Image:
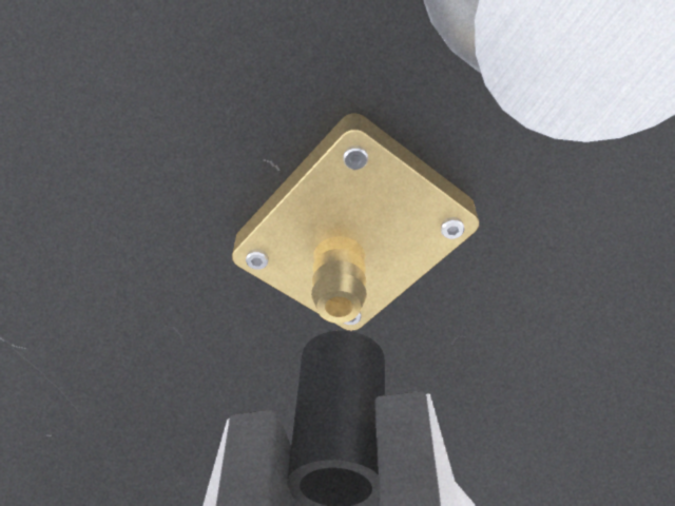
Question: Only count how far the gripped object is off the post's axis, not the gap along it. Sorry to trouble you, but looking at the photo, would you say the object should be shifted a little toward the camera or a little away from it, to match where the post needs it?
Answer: toward

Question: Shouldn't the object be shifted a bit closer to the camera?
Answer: Yes

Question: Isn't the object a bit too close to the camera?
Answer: No

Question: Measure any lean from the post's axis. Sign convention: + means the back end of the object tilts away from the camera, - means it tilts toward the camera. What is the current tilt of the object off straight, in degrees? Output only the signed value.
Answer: +1.7

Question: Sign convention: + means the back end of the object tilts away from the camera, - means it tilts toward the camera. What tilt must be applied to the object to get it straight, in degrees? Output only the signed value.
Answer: -1.7

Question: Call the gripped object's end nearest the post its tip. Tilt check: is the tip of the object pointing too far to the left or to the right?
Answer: right

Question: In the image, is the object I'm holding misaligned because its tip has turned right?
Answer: Yes

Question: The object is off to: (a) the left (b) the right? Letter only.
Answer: b

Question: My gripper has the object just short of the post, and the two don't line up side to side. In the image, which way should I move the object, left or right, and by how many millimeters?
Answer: Left, 1.0 mm
